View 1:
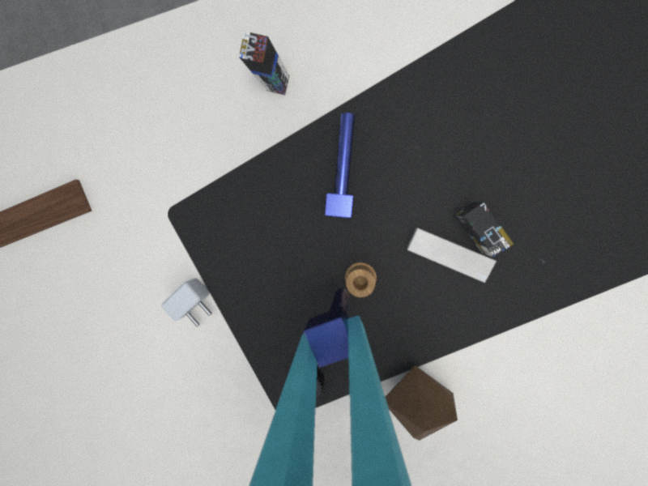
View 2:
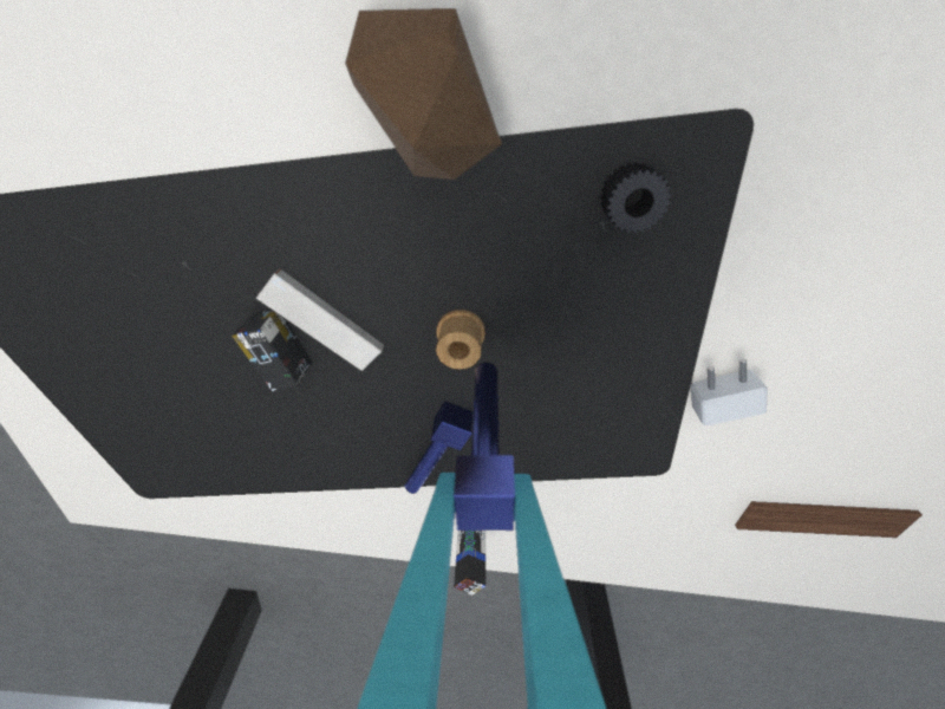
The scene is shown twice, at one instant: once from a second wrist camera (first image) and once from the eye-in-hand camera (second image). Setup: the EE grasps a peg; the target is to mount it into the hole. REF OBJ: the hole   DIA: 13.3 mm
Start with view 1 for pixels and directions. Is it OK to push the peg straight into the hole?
No. Move the peg 15 mm right and 8 mm to the near side. Then slide it straight in.
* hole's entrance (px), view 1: (360, 283)
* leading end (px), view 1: (342, 295)
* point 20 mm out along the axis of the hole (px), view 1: (360, 289)
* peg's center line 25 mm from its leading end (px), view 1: (339, 304)
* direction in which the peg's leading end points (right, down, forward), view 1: [0.13, -0.13, 0.98]
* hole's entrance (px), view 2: (458, 351)
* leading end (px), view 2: (486, 371)
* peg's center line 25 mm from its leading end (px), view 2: (486, 401)
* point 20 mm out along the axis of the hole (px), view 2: (456, 372)
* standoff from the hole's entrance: 18 mm
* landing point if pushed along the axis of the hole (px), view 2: (486, 352)
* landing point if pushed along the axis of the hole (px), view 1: (343, 289)
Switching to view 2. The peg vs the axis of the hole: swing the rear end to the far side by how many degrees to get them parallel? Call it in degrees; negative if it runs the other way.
0
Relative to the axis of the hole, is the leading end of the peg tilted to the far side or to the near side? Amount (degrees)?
0°
